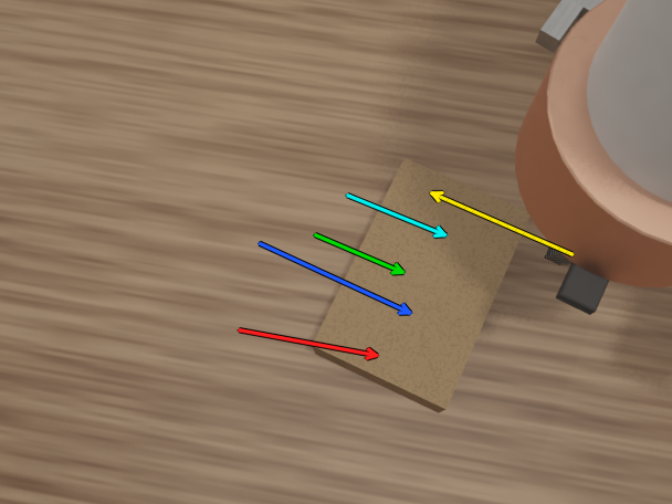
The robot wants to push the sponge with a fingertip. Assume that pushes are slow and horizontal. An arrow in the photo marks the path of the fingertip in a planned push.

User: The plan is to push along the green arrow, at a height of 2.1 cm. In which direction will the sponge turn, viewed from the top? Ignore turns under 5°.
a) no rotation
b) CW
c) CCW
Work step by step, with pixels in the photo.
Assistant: The push goes from [315, 235] to [402, 272].
In the photo, it goes mostly right.
The center of mass is at [421, 284]. Projected to the push's height, it's at [423, 280].
The push's line passes through the center of mass.
Pushing right, through the center of mass, slides it with almost no turn.
Answer: a
